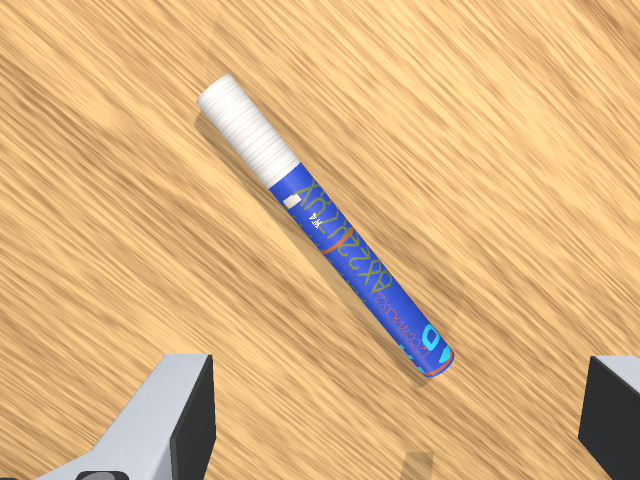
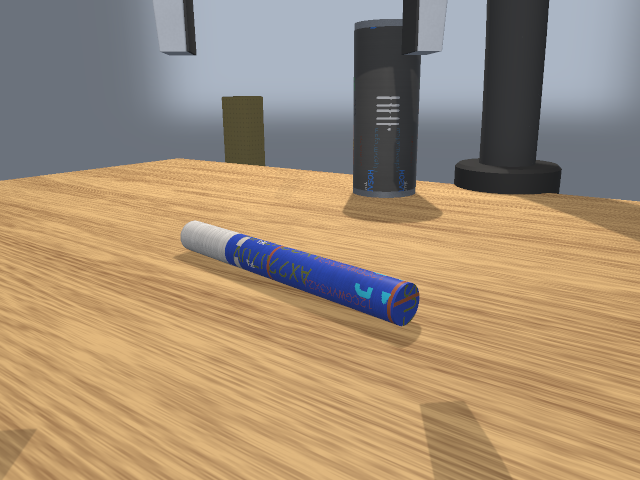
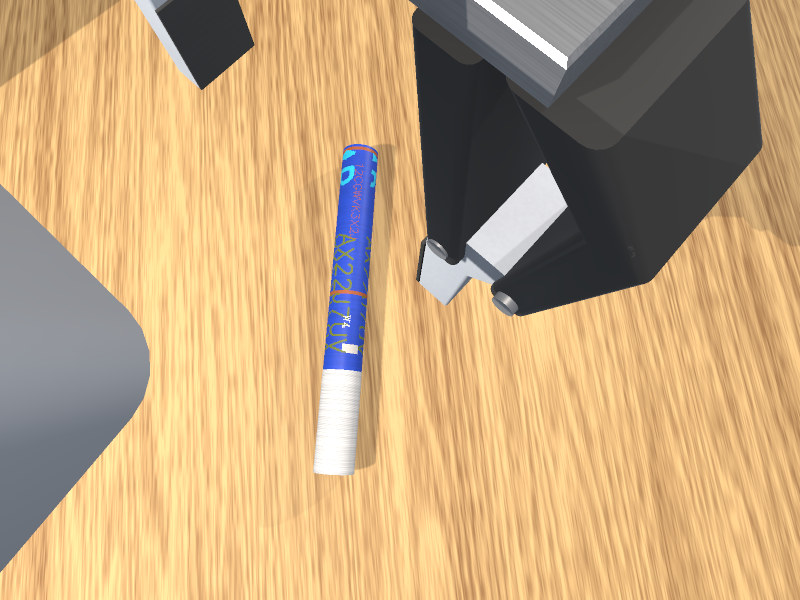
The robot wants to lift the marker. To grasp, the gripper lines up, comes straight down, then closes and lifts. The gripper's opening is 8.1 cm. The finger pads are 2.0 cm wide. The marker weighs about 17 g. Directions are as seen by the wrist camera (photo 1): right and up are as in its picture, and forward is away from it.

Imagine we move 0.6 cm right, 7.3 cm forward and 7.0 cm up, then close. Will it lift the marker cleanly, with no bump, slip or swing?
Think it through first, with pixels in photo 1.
Open fingertips: [273, 142] and [491, 145]
Their height above the table: 0.9 cm
Way in: a finger hits the marker at [270, 161].
Answer: No.
